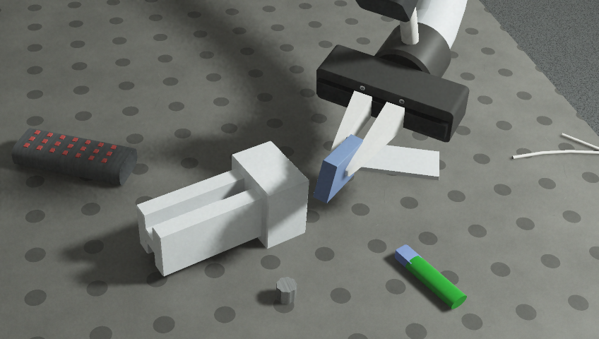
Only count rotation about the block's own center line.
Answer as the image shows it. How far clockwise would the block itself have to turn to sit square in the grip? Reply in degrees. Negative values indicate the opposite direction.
-5
